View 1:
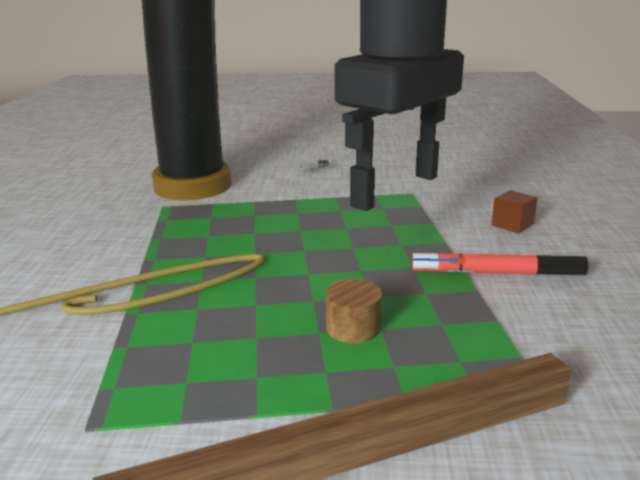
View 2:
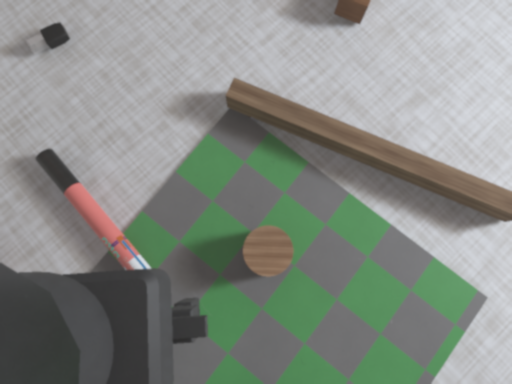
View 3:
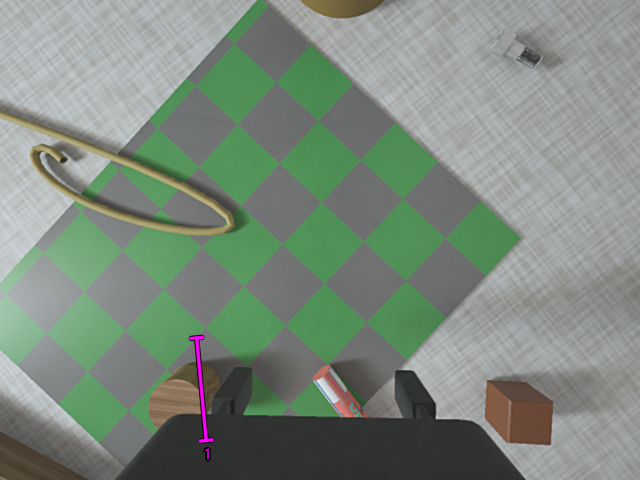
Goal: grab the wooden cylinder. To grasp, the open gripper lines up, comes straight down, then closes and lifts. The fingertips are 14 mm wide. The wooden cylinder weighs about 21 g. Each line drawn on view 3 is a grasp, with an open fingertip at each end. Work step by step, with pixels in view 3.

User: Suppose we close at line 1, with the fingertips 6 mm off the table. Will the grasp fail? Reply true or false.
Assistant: Open fingertips: [196, 337] and [206, 440]
Way in: clear.
The fingers overlap it by 22 mm from their tips.
Width at the pads: 38 mm
Once gripped, the pads press on it about 5° from head-on.
Weight: about 21 g
Center of mass: [186, 396], 8 mm horizontally from the middle of where it's gripped
The pads can hold that.
Answer: false
